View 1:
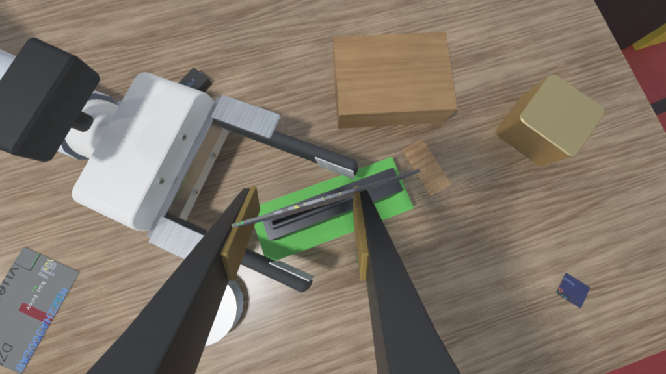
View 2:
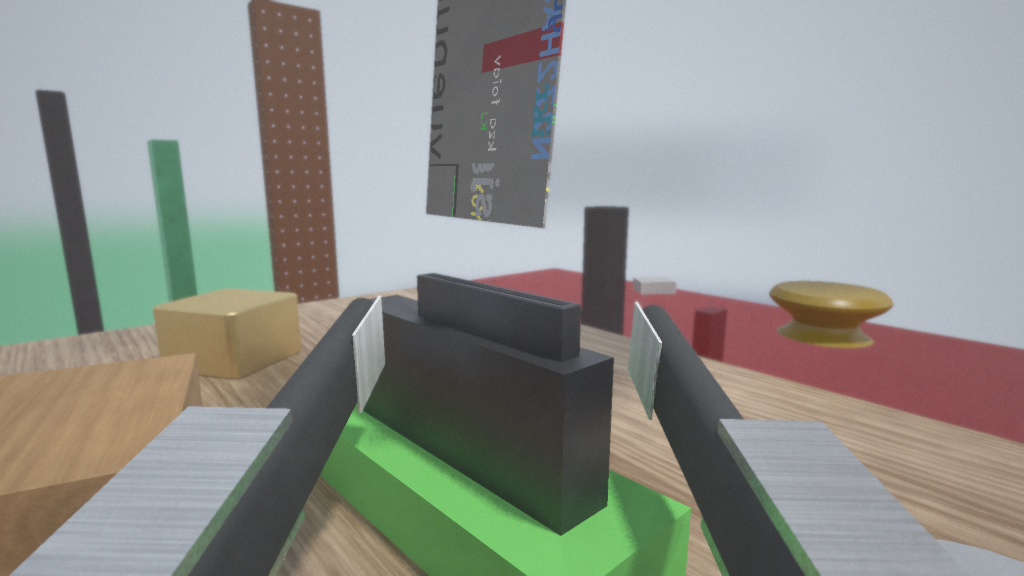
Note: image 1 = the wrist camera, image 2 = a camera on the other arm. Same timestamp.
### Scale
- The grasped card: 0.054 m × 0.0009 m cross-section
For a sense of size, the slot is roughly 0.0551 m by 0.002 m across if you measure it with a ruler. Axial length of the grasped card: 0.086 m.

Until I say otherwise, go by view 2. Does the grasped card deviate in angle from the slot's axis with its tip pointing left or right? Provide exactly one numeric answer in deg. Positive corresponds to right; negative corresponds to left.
-5
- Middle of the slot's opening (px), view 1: x=314, y=207
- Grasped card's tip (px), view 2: x=477, y=220
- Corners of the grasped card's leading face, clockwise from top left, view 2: x=428, y=214, x=430, y=214, x=541, y=227, x=538, y=227
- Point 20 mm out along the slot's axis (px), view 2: x=487, y=212
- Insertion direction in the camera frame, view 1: [-0.02, 0.17, 0.98]
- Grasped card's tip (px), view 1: x=324, y=203

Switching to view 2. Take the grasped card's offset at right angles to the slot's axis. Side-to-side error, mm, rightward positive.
-2.7 mm
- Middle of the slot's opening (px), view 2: x=488, y=287

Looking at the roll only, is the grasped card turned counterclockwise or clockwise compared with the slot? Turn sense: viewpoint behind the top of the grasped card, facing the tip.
Clockwise

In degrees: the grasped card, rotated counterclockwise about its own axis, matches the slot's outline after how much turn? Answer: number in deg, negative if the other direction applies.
4

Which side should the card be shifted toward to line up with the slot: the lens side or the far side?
the lens side

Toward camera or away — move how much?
6.3 mm toward the camera.

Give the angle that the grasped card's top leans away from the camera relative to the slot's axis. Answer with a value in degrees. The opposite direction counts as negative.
3

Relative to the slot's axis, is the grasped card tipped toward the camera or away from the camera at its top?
Away
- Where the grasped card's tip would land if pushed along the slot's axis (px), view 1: x=325, y=207

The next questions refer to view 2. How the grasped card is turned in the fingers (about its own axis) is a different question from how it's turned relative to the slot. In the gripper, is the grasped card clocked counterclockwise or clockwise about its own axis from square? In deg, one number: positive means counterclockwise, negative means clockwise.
17
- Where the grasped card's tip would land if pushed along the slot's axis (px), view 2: x=478, y=283
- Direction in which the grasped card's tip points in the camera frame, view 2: [-0.08, 0.98, 0.16]
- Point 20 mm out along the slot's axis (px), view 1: x=312, y=204
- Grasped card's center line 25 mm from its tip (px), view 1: x=325, y=202
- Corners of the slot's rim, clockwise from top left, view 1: x=272, y=221, x=353, y=191, x=354, y=194, x=273, y=224
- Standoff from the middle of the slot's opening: 17.5 mm
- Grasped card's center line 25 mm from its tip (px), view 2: x=484, y=125
